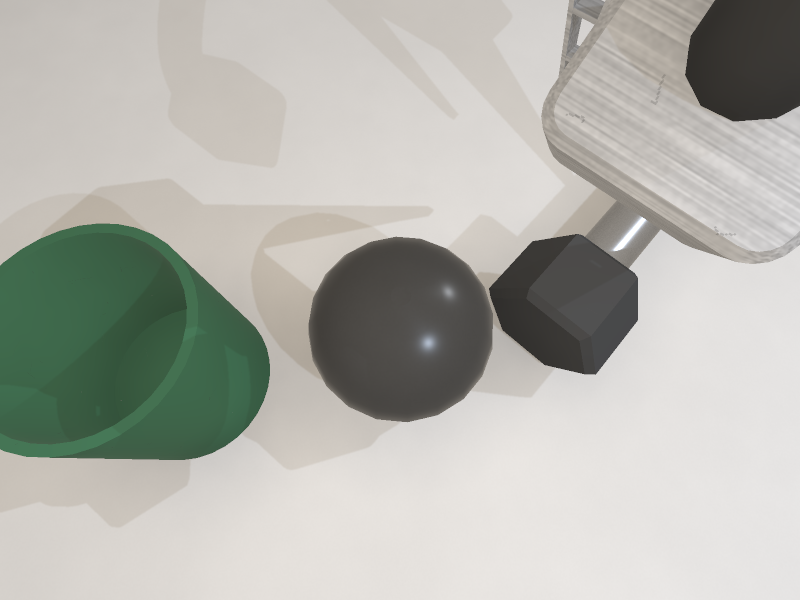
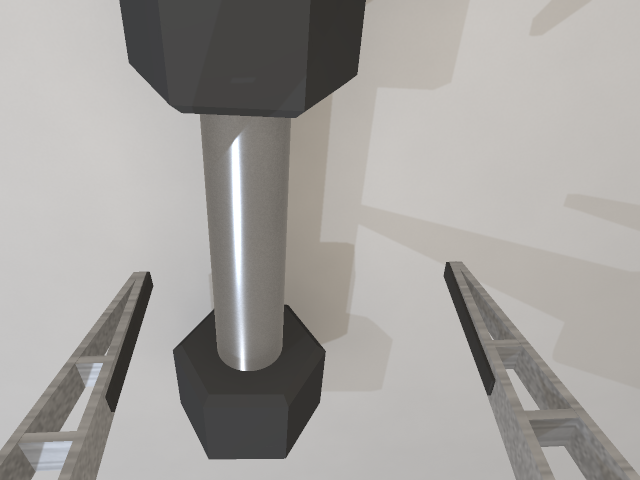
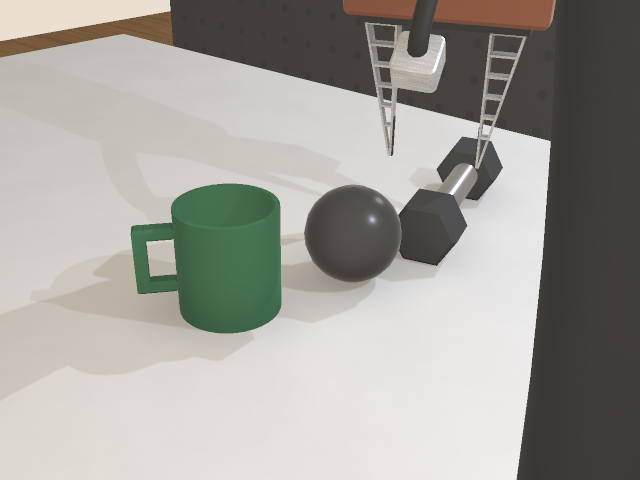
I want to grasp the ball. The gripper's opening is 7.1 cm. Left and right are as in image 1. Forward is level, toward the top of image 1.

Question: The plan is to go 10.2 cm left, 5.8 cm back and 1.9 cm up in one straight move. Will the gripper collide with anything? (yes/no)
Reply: no
